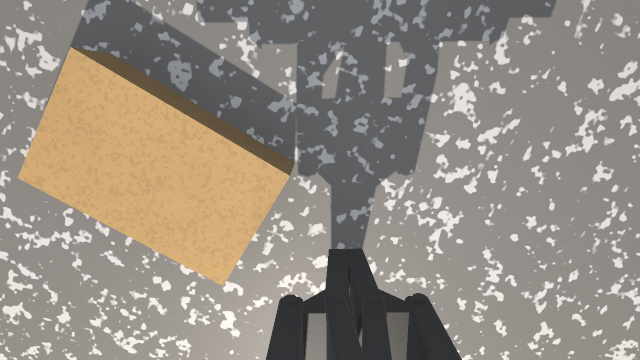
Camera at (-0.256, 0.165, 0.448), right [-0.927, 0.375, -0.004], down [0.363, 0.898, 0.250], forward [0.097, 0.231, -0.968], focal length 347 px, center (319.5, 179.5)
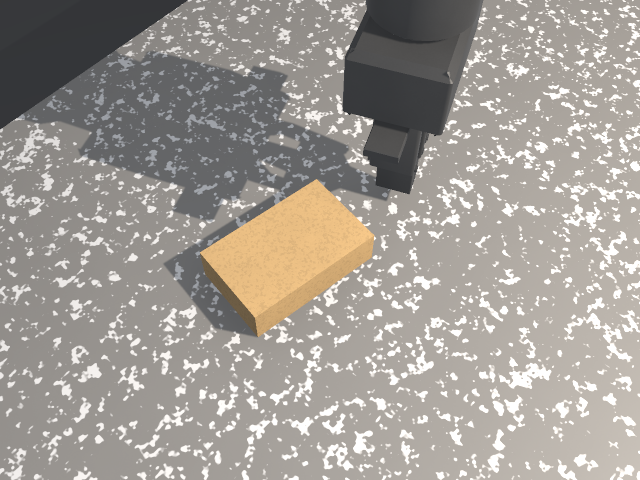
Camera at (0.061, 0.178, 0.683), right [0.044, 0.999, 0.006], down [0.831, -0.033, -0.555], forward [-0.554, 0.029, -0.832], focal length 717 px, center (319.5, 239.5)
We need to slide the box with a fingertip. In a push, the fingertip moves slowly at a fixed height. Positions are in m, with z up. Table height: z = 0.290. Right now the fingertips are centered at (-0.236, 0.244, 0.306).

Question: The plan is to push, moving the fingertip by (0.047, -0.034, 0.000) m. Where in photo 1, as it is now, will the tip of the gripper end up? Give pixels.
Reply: (219, 243)

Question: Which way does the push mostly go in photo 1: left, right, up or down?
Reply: left

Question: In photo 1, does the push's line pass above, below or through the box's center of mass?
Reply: Below it

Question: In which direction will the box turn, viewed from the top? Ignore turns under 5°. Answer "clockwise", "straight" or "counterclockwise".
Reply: clockwise
